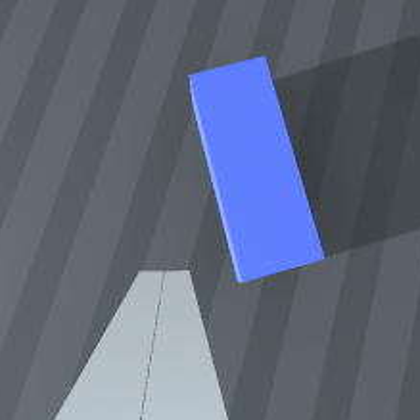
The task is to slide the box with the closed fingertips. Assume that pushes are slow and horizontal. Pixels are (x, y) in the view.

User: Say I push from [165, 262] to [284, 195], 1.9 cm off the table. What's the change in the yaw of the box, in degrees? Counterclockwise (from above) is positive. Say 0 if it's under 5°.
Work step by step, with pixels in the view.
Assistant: In the view, it goes mostly right.
The center of mass is at [250, 172].
The push's line passes below the center of mass.
Pushing right, below the center of mass, turns it counterclockwise.
Answer: 39
